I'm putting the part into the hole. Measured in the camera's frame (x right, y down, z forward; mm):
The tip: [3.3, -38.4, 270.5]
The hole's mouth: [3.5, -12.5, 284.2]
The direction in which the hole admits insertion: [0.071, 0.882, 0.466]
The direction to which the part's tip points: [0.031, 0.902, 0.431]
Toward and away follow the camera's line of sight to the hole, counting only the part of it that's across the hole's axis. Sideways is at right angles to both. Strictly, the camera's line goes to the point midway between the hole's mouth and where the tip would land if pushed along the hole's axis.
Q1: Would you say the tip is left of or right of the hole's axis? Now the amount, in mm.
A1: right, 2 mm

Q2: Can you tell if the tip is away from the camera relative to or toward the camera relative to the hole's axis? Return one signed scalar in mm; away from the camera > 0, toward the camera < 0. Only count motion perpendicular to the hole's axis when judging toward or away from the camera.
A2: 0

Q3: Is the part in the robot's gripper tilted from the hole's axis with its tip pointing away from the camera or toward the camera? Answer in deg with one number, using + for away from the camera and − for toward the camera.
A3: -2

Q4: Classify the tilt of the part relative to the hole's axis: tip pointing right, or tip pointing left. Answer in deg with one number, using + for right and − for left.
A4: -2
